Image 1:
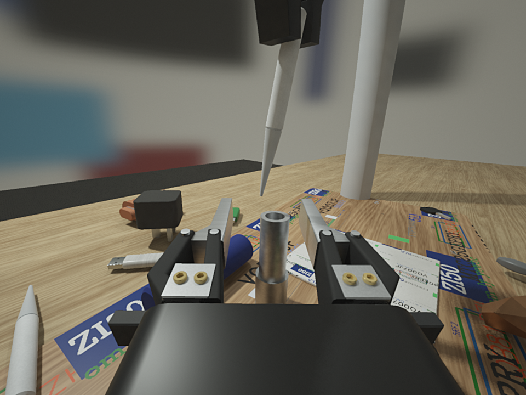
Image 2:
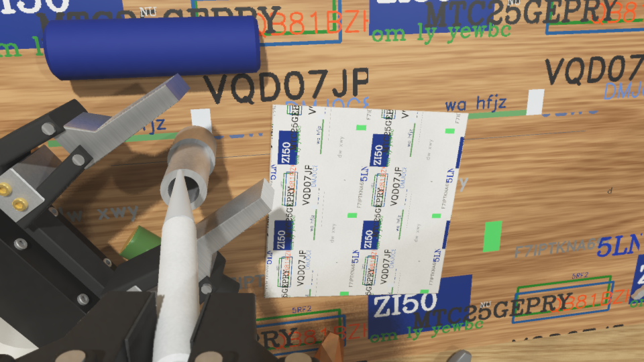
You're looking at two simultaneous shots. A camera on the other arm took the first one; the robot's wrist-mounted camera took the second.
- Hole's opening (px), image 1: (275, 215)
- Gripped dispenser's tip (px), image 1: (261, 195)
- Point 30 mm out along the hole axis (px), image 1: (277, 167)
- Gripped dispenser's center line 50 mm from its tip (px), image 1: (277, 111)
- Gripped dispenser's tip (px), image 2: (180, 171)
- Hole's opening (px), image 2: (183, 190)
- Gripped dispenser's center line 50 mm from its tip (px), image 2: (179, 246)
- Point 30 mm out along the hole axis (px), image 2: (176, 220)
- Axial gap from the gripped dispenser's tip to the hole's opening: 11 mm
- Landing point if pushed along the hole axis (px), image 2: (182, 163)
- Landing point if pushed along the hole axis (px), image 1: (260, 211)

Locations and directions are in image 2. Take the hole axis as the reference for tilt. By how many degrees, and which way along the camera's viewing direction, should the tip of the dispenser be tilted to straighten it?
6.0° away from the camera

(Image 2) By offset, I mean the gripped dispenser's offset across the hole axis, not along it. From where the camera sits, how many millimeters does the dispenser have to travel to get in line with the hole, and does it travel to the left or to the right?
3 mm, to the right

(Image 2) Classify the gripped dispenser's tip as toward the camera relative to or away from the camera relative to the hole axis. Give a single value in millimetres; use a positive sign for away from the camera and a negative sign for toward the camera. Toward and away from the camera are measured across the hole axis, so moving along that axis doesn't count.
-11

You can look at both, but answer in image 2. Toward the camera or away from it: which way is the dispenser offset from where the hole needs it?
Toward

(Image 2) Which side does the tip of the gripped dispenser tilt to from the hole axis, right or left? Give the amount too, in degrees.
Left, 6.4°

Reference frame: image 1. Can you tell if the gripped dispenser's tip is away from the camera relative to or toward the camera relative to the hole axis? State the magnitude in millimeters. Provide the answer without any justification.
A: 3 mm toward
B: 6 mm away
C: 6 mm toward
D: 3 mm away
B

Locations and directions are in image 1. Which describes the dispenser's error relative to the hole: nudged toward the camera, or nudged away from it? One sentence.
It's nudged away from the camera.

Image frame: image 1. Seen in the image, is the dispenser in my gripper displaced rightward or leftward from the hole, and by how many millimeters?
Leftward, 9 mm

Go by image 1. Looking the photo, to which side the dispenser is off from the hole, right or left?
Left
